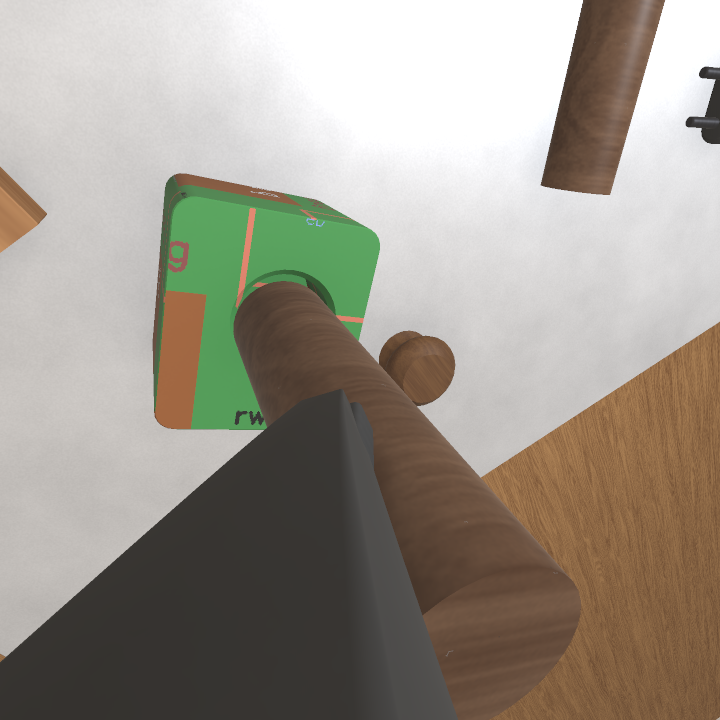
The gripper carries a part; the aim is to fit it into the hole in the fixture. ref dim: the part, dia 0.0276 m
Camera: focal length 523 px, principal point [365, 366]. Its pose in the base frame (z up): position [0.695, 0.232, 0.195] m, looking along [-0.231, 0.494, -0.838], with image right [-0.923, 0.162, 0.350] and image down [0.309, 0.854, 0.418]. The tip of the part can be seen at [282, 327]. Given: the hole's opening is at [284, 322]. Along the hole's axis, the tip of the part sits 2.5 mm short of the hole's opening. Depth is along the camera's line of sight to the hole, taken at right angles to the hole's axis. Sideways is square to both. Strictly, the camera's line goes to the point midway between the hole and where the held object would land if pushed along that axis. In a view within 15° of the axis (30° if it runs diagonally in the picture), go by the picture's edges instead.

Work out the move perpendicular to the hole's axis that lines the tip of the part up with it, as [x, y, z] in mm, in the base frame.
[-1.4, -0.3, 0.0]
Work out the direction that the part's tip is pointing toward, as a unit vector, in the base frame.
[0.00, 0.00, -1.00]
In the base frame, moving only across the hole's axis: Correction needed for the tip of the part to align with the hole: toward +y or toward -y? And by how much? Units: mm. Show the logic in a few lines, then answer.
Move to the right ≈ 1.4 mm, along [-0.96, -0.26, 0.00]
Move further from the camera ≈ 0.1 mm, along [-0.26, 0.96, 0.00]
y: 1.4 × -0.26 + 0.1 × 0.96 = -0.3 mm
Final answer: 0.3 mm -y
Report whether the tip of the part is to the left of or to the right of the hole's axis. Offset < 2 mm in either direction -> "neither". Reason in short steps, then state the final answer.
Tip at [282, 327], hole at [284, 322]
Gap along the axis ≈ 2.5 mm
Pushed straight in, it lands at [280, 324]
Its miss has a component of 4.9 px to the left
Scale that way ≈ 3.43 px/mm
Offset = 4.9 / 3.43 = 1.4 mm
Final answer: neither
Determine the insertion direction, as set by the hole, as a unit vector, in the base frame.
[0.00, 0.00, -1.00]
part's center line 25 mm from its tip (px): [303, 363]
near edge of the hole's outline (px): [260, 283]
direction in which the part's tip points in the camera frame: [-0.35, -0.42, 0.84]
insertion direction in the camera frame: [-0.35, -0.42, 0.84]
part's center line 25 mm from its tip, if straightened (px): [303, 363]
